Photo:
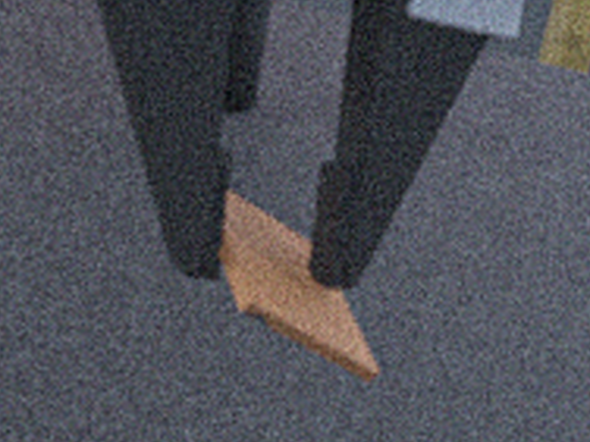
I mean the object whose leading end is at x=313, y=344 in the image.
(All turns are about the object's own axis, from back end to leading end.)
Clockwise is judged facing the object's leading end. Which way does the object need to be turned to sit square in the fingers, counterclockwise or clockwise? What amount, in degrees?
26° counterclockwise
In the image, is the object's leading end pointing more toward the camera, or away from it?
toward
